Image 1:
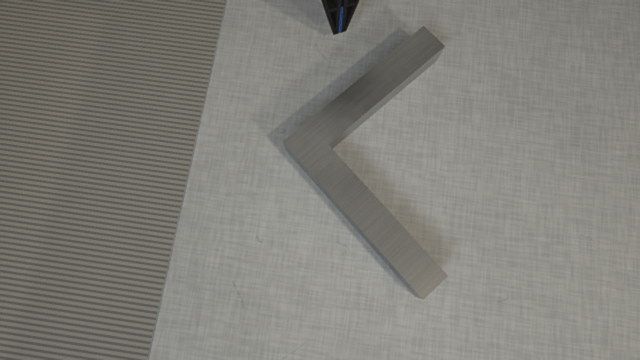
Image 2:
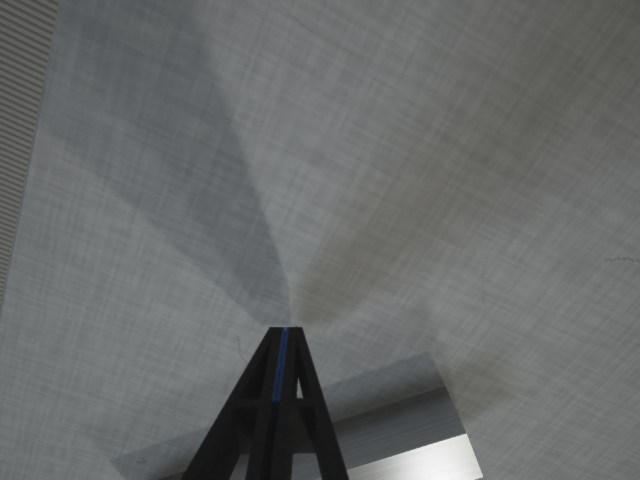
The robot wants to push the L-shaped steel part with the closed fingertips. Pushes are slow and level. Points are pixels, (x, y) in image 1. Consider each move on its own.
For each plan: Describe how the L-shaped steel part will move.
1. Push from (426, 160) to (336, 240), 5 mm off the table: It slides, and turns clockwise by about 25° (seen from above).
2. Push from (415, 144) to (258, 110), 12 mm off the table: It slides, and turns counterclockwise by about 25° (seen from above).
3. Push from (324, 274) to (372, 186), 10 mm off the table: It slides, and turns counterclockwise by about 10° (seen from above).
